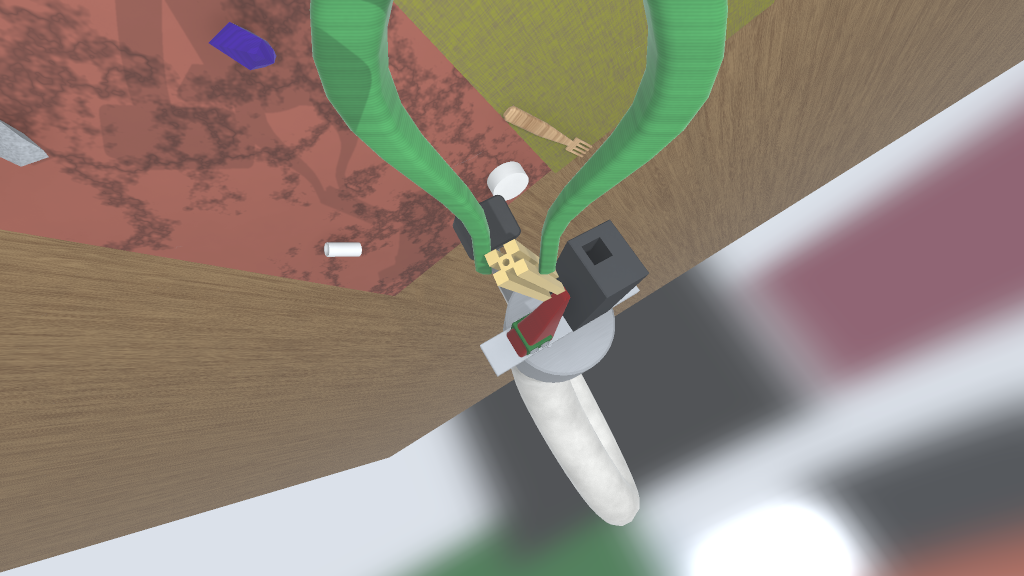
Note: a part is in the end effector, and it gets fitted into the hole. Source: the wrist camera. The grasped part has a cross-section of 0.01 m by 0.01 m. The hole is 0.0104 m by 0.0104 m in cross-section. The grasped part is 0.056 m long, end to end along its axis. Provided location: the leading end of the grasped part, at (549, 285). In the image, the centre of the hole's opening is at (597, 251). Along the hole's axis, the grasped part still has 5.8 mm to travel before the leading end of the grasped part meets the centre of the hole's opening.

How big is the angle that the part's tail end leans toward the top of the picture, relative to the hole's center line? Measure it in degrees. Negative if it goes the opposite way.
-14
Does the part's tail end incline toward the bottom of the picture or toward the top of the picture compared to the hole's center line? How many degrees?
down, 14°
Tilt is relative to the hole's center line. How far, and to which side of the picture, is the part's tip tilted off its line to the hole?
24° to the right
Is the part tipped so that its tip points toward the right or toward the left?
Its tip points toward the right.
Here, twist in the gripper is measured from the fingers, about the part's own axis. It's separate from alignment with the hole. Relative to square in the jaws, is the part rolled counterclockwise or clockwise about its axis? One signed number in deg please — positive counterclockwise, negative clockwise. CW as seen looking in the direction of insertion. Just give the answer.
+24
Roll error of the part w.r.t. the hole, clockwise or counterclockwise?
clockwise
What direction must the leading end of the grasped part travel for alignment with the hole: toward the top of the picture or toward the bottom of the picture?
up
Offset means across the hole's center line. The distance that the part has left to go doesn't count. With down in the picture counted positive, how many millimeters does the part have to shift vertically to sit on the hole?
-19.8 mm
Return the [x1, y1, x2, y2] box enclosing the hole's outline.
[581, 237, 613, 265]
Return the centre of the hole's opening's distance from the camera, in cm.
19.3 cm
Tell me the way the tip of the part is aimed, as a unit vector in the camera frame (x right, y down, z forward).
[0.30, 0.11, 0.95]
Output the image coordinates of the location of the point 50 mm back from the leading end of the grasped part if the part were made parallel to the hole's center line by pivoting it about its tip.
(583, 225)
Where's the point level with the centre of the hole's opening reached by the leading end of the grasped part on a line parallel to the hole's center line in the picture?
(546, 290)
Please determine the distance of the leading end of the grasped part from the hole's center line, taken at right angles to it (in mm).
30.8 mm
